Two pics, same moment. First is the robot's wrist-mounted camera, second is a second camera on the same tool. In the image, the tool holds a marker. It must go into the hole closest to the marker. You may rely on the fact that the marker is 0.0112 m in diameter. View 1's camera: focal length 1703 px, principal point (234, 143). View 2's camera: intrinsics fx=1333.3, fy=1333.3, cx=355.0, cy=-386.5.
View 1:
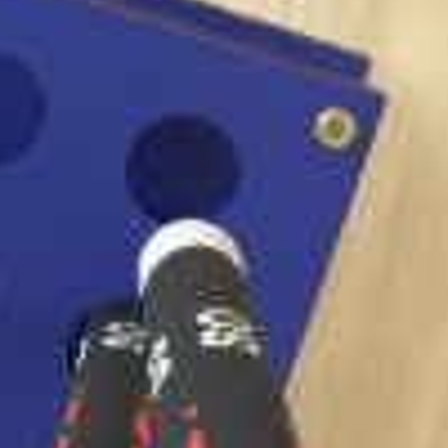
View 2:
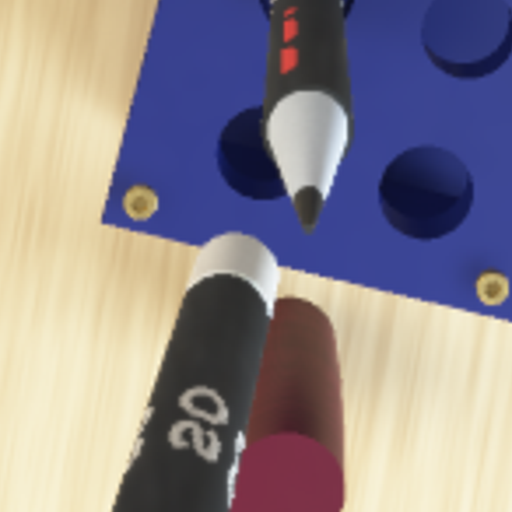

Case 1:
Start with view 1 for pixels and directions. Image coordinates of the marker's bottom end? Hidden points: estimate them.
(190, 267)

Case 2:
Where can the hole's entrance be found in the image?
(183, 171)

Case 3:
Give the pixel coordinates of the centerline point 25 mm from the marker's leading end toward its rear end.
(205, 338)

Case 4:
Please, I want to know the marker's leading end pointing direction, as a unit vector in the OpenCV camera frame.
[-0.08, -0.21, 0.97]

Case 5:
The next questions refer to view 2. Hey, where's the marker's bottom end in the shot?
(237, 271)

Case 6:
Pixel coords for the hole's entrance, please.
(264, 153)

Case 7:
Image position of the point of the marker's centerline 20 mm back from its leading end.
(212, 361)

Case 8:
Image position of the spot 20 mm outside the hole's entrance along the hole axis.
(260, 211)

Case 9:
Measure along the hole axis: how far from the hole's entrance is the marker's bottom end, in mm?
39.9 mm

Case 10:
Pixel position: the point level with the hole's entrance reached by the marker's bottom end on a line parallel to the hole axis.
(249, 144)

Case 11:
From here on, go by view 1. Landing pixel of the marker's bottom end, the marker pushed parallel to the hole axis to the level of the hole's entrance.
(200, 183)

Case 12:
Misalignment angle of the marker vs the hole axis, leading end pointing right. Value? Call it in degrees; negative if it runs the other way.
-5

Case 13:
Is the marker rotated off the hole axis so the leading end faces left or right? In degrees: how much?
Left, 5°

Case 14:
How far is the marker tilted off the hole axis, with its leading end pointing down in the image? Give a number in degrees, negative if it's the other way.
0

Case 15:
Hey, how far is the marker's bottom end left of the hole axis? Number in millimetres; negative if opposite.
-2.3
